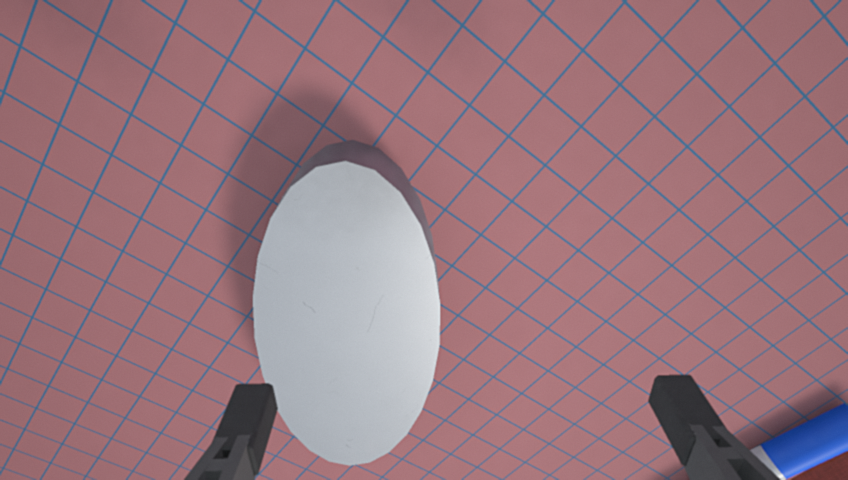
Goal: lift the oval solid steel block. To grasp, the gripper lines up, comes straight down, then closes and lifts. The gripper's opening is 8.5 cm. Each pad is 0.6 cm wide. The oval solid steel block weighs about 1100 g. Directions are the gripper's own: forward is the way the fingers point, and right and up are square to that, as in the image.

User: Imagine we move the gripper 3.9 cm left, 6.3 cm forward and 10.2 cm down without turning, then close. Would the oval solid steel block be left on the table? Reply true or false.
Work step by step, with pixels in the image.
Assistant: Open fingertips: [257, 456] and [452, 451]
Their height above the table: 1.3 cm
Way in: clear.
The fingers overlap it by 0.7 cm from their tips.
They meet a corner or a slope.
That's too steep for friction to hold.
Answer: true

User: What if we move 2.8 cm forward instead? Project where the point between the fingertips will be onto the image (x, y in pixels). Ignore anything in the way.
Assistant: [455, 316]
